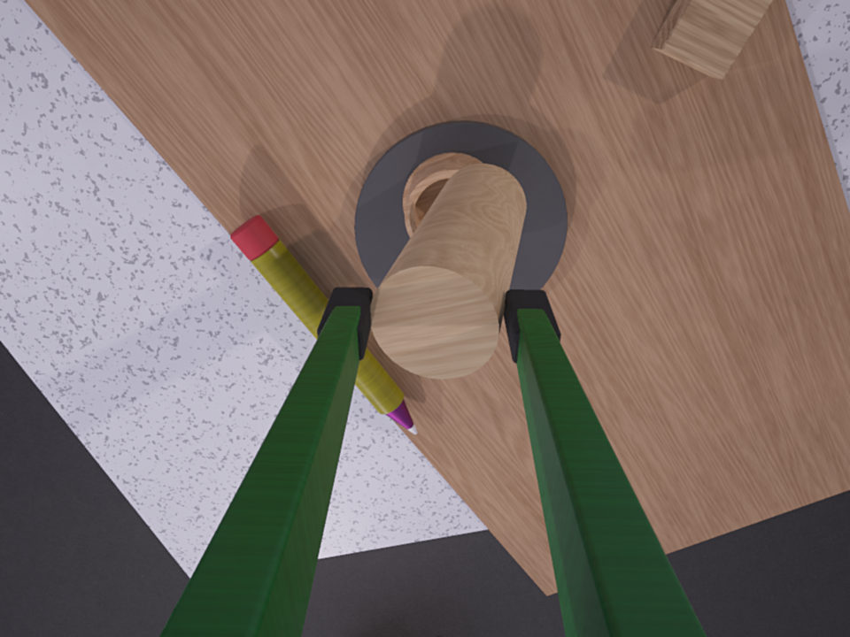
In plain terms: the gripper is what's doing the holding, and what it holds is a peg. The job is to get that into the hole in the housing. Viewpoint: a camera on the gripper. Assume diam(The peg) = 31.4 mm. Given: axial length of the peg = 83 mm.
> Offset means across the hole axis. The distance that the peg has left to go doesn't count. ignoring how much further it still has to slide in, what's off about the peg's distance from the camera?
it's too close

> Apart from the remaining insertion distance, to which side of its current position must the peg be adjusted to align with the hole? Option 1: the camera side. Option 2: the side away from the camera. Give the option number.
2

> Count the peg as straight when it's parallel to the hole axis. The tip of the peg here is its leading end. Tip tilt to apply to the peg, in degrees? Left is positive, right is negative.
+12°

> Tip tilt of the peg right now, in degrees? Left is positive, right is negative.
-12°
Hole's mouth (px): (452, 217)
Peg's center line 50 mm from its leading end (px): (457, 266)
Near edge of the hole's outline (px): (447, 179)
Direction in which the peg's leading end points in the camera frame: [0.23, -0.51, 0.83]
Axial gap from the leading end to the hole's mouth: 19.9 mm
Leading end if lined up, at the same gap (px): (453, 235)
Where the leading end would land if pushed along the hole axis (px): (479, 191)
